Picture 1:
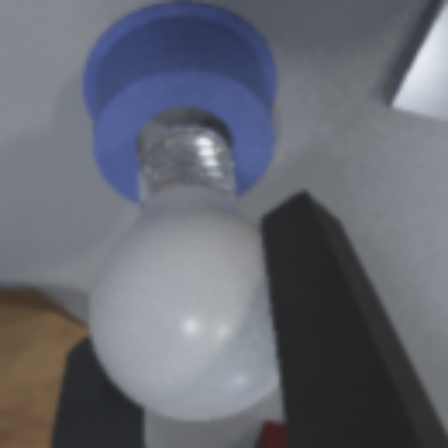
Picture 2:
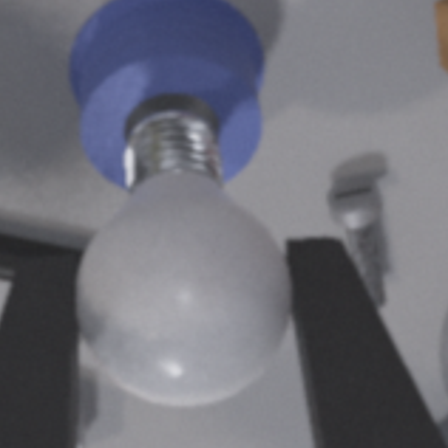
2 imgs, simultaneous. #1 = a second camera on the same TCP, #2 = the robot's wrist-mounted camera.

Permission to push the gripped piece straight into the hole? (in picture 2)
Yes. It's lined up and straight, so slide it straight in.
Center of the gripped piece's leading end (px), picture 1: (185,159)
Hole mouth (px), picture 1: (184,145)
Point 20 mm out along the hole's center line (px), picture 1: (191,237)
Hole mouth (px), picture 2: (172,131)
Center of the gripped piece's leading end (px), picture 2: (173,145)
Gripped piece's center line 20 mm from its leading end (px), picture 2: (180,239)
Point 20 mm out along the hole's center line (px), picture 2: (178,222)
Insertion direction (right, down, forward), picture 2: [-0.09, -0.67, 0.74]
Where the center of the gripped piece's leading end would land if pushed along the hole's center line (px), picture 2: (172,131)
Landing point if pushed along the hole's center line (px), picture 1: (184,145)
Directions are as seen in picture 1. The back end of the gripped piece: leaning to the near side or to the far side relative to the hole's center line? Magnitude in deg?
0°
